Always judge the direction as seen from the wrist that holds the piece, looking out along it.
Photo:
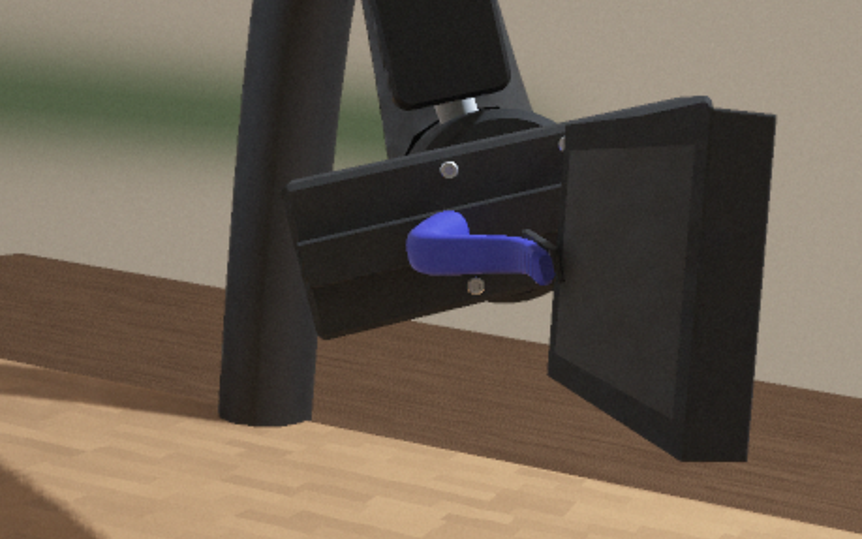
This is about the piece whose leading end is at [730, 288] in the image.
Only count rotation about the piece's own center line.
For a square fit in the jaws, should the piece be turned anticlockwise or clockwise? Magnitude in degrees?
17.2° clockwise

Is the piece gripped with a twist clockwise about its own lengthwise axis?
no
